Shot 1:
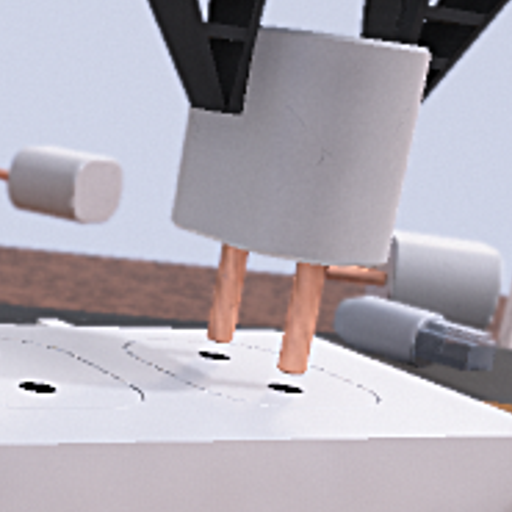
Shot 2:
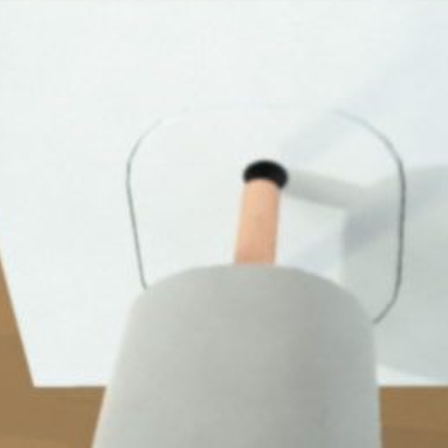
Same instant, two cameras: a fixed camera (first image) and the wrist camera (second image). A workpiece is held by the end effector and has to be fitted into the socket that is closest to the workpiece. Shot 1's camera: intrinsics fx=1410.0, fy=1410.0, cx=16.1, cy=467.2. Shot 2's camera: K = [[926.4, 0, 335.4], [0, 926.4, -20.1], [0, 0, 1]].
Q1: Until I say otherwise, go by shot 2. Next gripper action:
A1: It's lined up and straight, so push it straight in.
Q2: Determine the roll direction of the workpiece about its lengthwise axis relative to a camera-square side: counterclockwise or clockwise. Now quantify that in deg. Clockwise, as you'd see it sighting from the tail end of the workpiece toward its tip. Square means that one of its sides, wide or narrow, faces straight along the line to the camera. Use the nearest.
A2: 6° counterclockwise
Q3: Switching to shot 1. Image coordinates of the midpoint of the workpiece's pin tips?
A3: (253, 356)
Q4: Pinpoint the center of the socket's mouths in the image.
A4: (248, 371)
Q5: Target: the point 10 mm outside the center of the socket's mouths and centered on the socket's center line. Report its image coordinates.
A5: (259, 308)
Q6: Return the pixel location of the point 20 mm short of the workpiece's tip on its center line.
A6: (277, 227)
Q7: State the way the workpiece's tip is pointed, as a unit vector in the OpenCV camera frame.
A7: [-0.13, 0.95, 0.29]
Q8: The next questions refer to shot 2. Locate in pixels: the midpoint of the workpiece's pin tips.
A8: (264, 251)
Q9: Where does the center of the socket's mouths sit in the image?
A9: (268, 236)
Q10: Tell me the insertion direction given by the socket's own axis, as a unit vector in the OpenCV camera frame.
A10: [0.00, -0.51, 0.86]
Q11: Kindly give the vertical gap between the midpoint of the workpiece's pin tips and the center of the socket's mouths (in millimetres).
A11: 2.6
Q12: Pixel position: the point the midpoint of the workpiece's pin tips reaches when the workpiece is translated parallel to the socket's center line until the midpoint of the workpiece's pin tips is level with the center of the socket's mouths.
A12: (265, 234)
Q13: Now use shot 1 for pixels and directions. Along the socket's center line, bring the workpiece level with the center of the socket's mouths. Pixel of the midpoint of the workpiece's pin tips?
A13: (250, 372)
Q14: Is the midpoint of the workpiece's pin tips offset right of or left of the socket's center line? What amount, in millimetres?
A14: 0.4 mm right
